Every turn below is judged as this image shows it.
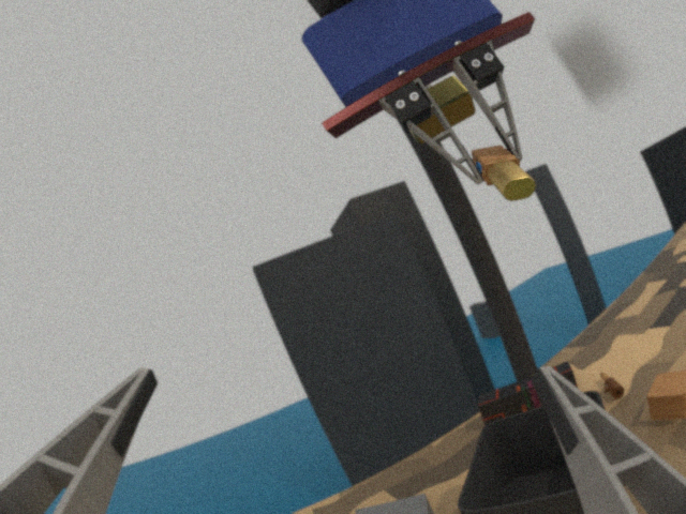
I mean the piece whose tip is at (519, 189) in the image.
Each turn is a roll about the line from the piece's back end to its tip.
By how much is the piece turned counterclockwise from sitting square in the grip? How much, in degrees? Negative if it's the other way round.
-18
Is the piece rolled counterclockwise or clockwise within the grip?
clockwise
